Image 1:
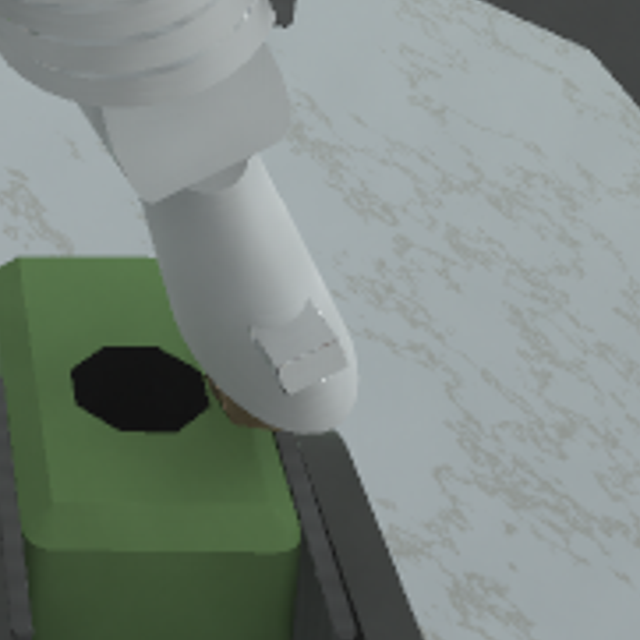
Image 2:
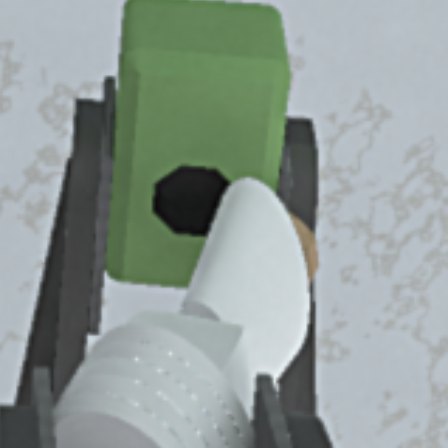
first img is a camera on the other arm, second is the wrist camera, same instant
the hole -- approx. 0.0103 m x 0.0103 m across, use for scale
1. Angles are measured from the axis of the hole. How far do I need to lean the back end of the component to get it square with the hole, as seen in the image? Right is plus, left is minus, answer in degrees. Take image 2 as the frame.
22°
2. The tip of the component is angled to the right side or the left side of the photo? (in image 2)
It is angled to the right side.
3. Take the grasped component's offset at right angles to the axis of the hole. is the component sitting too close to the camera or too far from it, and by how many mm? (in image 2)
too far from the camera, 4.5 mm
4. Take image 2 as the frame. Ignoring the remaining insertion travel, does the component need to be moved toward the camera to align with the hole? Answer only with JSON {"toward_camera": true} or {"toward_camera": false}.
{"toward_camera": true}
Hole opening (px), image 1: [139, 388]
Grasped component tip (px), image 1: [281, 381]
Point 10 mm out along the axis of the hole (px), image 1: [145, 277]
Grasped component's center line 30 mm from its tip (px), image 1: [155, 62]
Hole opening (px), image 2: [194, 201]
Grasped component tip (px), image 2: [278, 242]
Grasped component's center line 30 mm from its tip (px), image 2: [191, 403]
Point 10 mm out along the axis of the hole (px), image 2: [197, 251]
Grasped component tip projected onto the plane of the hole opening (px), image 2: [276, 228]
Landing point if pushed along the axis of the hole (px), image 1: [278, 413]
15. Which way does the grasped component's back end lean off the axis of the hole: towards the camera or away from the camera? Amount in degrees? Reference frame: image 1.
Towards, 8°
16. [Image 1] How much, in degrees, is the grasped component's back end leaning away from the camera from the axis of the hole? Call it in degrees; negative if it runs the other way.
-8
